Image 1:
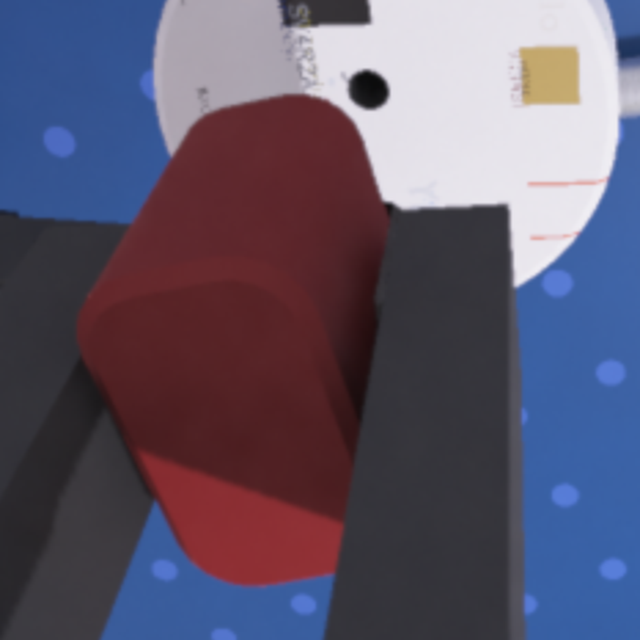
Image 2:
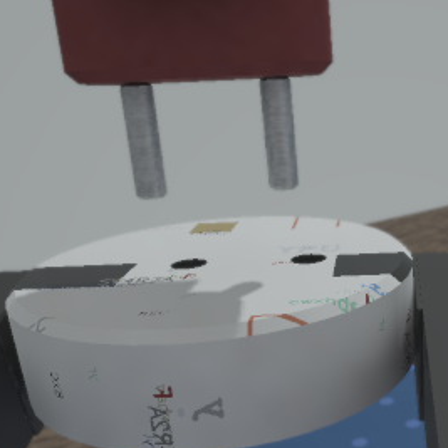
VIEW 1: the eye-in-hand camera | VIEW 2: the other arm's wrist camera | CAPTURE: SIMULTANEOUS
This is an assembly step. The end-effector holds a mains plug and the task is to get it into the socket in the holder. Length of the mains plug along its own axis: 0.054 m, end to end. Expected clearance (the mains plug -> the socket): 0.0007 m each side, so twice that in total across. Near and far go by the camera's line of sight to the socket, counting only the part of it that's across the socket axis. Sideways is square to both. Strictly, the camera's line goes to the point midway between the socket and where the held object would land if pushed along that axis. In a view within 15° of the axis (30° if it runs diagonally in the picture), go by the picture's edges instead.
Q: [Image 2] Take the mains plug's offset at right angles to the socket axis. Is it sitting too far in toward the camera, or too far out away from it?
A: Too far in toward the camera
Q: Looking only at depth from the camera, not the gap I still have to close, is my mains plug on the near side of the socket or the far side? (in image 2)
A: It's on the near side.
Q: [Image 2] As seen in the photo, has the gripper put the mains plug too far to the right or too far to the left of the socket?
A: It has put it too far to the left.
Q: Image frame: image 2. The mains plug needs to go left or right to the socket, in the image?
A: Right
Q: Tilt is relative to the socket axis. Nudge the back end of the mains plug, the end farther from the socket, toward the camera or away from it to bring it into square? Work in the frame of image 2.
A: Toward the camera
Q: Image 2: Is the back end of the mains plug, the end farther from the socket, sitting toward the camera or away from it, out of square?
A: Away from it
